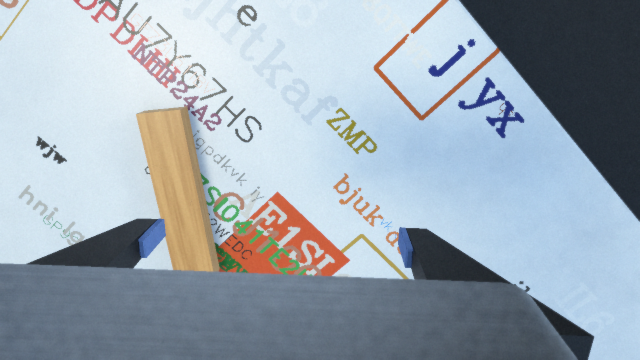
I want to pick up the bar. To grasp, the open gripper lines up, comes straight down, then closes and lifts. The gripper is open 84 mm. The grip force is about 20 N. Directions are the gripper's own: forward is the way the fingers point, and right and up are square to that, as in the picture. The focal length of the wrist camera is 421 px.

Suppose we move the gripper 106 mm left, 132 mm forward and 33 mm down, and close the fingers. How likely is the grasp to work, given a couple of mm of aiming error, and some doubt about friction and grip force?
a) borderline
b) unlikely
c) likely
c

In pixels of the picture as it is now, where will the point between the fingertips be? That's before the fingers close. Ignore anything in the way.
(151, 185)

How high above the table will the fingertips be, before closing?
8 mm

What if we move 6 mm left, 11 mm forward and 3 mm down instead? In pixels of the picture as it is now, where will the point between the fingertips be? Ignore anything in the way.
(269, 226)

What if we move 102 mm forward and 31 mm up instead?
(303, 102)
